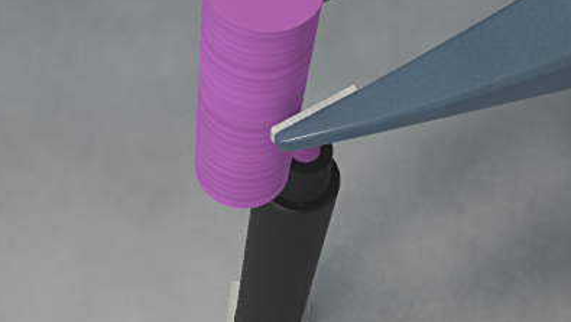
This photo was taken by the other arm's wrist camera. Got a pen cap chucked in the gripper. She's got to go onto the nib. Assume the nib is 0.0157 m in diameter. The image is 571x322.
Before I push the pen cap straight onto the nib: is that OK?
No. Move the pen cap 13.1 mm right and 22.7 mm away from the camera. Then slide it straight on.
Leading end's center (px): (241, 167)
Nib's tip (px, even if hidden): (308, 129)
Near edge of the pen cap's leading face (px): (234, 208)
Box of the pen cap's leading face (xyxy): [194, 128, 288, 209]
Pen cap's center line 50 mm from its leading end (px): (260, 15)
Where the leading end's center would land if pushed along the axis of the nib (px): (237, 203)
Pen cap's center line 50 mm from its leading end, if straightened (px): (260, 15)
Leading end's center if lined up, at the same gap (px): (316, 91)
